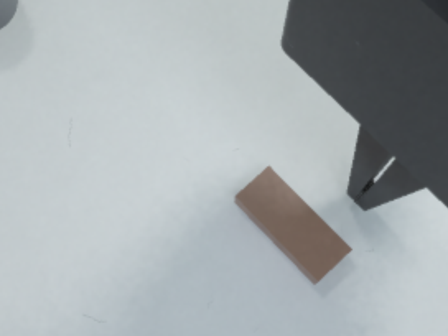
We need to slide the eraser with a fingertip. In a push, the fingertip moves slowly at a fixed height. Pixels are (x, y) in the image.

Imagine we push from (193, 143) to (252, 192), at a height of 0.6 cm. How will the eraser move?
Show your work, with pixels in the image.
In the image, it goes mostly right.
The center of mass is at (291, 225).
The push's line passes through the center of mass.
Pushing right, through the center of mass, slides it with almost no turn.
Answer: It slides along with almost no turn.
